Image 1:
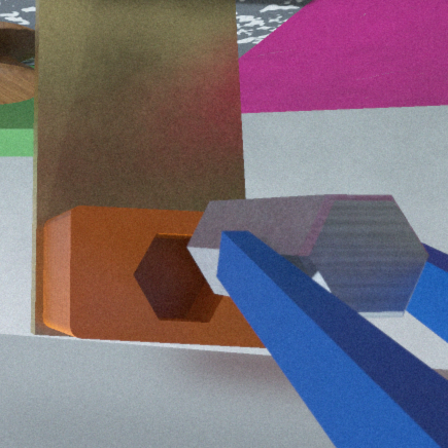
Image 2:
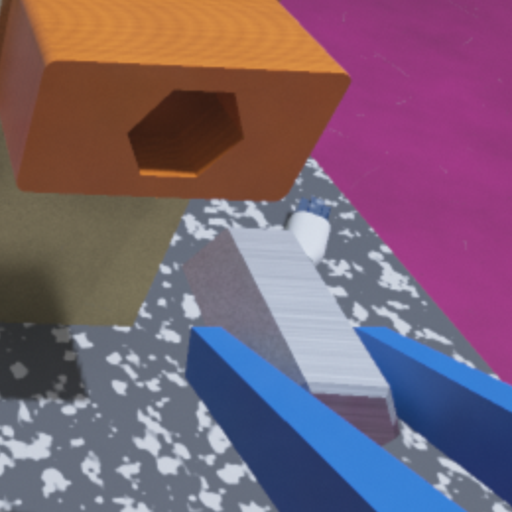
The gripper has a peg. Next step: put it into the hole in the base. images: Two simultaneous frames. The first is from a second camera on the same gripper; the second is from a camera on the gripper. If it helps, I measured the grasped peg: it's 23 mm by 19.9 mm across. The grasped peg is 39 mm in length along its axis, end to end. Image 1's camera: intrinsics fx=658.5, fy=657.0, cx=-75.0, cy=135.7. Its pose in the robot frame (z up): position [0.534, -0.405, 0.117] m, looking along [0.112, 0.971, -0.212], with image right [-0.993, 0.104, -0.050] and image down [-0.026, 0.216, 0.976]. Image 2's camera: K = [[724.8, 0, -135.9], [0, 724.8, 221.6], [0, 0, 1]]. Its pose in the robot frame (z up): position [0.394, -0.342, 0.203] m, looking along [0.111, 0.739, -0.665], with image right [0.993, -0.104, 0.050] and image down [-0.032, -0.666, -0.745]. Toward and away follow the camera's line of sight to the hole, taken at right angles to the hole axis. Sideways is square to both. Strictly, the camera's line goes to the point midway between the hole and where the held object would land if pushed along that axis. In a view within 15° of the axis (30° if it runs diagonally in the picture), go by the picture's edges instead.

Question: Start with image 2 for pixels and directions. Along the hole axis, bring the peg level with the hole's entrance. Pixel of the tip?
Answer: (182, 159)
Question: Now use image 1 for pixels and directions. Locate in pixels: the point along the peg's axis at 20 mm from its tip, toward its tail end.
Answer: (292, 250)
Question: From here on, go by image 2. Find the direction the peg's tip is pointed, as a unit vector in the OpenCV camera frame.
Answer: [0.09, -0.60, 0.80]
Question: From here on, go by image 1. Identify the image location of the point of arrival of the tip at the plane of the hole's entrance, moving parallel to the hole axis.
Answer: (175, 252)
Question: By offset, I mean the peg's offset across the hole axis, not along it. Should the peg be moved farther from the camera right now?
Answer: Yes
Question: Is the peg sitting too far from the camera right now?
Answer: No
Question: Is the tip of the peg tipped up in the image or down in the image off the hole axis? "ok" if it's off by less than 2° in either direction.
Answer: Up
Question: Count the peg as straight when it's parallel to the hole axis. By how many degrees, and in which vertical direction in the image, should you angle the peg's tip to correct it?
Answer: 5° down
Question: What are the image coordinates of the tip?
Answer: (234, 246)
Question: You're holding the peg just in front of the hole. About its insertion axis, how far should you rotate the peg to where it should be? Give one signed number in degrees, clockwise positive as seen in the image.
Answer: +3°
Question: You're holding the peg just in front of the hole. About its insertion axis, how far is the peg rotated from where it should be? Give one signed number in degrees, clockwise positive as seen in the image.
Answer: -3°
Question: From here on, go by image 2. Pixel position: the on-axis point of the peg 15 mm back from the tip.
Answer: (268, 320)
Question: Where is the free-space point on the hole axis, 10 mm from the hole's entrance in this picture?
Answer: (201, 162)
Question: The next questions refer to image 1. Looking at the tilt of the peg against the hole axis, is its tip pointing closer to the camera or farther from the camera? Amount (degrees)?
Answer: 5° closer
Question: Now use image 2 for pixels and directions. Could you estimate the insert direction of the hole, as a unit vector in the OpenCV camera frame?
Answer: [0.00, -0.67, 0.75]
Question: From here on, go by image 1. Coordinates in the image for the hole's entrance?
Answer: (182, 277)
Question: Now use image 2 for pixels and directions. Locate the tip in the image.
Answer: (240, 266)
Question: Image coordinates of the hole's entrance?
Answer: (185, 135)
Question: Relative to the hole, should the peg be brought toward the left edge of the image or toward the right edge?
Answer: It should be brought toward the right edge.
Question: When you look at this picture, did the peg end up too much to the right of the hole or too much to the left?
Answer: left
